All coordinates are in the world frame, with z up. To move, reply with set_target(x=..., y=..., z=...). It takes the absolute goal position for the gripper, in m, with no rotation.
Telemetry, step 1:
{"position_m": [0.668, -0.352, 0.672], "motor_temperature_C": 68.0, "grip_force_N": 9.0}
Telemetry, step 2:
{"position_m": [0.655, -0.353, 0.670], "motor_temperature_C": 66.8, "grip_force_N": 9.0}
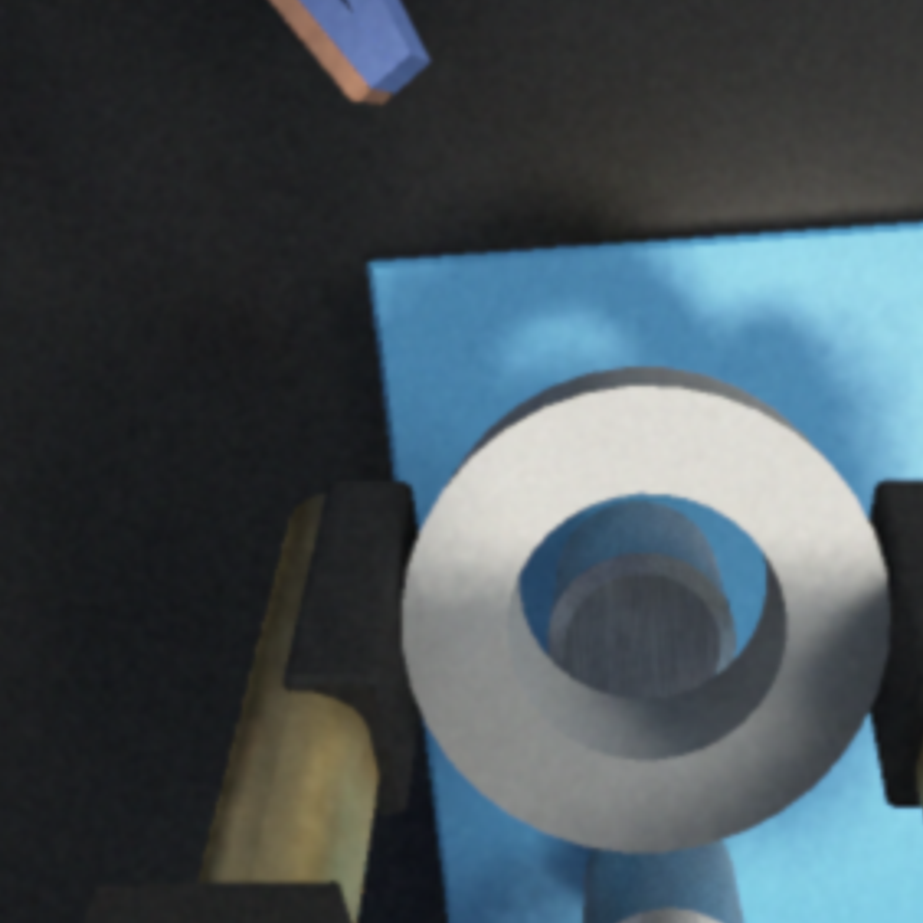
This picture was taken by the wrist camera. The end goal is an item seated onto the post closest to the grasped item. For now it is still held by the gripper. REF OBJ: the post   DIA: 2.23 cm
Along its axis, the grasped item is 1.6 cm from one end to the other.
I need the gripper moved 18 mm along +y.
set_target(x=0.655, y=-0.335, z=0.670)
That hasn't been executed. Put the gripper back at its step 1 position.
set_target(x=0.668, y=-0.352, z=0.672)
